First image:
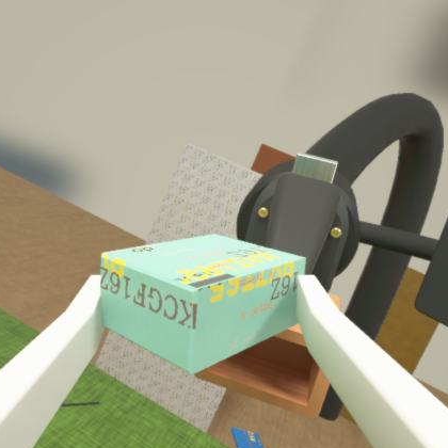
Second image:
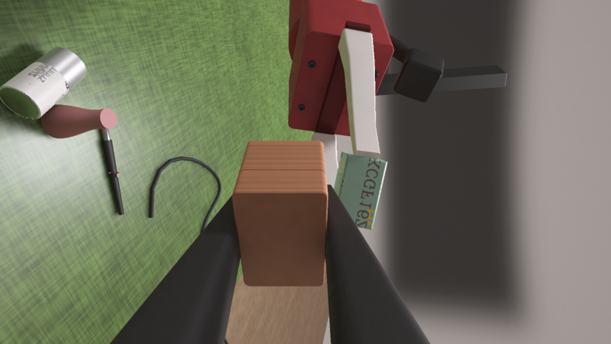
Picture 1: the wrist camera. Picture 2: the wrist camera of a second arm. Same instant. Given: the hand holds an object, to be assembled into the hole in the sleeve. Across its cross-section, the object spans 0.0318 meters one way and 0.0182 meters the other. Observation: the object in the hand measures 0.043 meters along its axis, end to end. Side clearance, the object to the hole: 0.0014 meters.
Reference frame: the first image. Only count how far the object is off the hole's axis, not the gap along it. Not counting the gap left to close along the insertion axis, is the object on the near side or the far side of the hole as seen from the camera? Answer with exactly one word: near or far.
near

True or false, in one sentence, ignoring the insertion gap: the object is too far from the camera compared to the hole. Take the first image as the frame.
False, it is not too far from the camera.

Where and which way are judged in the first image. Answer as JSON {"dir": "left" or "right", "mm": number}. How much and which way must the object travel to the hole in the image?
{"dir": "right", "mm": 10}

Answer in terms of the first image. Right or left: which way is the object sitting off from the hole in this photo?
left

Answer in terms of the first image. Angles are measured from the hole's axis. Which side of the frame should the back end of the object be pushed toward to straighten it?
Right

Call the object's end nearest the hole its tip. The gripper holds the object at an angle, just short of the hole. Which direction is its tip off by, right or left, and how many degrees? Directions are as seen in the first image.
Right, 28 degrees

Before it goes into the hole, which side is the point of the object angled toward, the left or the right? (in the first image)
It's angled toward the right.

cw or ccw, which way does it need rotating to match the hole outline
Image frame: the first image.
cw

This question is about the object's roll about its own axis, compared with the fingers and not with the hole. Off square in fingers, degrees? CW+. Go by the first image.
+6°

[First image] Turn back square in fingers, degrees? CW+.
-6°

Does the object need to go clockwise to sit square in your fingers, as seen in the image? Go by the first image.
No
